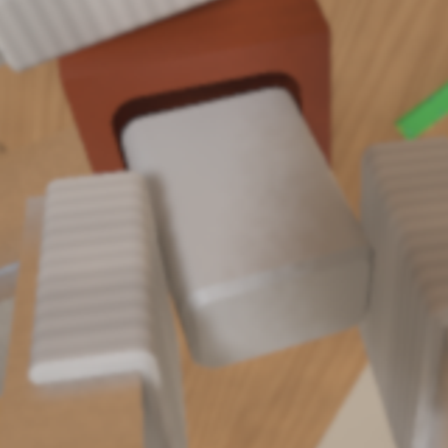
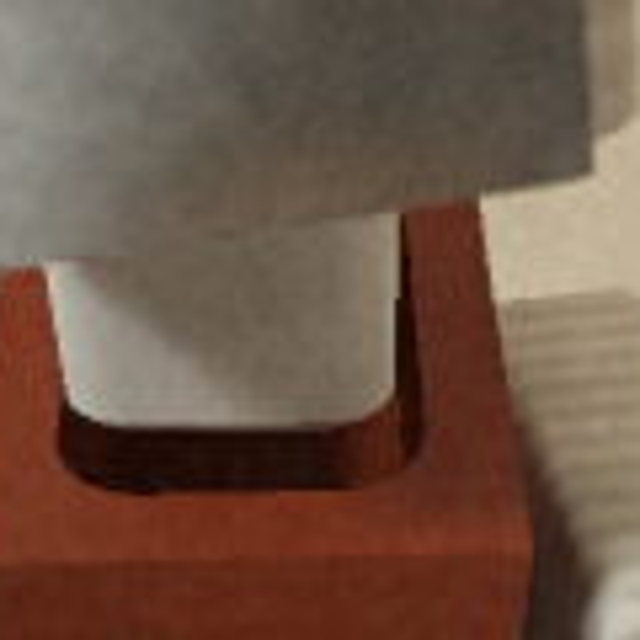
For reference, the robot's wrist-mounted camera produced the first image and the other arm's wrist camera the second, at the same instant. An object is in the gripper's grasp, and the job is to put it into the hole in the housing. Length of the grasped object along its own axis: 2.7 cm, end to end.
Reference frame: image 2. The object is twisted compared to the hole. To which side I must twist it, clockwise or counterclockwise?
Counterclockwise
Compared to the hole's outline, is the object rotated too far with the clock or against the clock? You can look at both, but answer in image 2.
with
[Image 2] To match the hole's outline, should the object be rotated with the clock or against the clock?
against
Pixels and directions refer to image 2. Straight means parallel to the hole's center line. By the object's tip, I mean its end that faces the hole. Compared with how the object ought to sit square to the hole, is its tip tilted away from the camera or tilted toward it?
Toward it
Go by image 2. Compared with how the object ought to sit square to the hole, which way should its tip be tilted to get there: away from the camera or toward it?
Away from the camera
